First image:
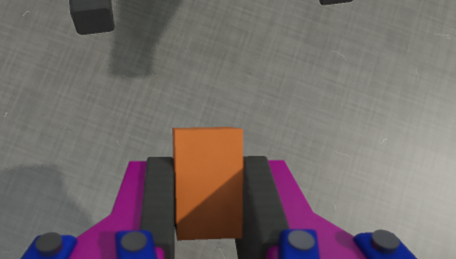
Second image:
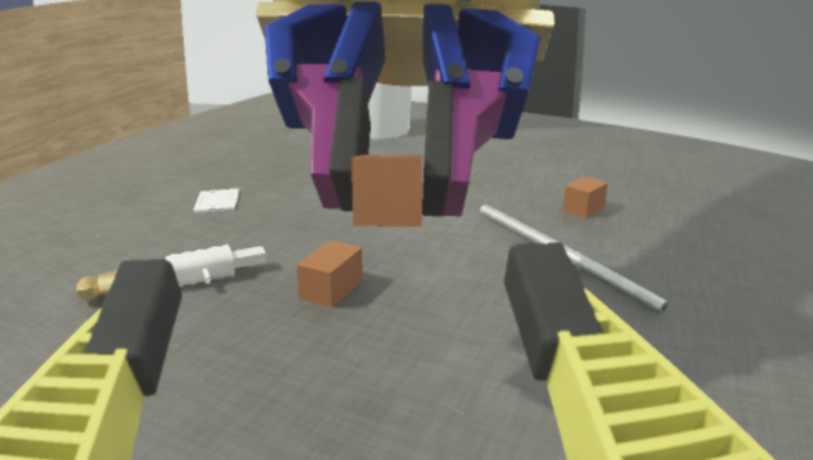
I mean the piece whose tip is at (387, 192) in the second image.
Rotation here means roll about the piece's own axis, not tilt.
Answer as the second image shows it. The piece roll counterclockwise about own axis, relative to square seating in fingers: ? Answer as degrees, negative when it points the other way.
+3
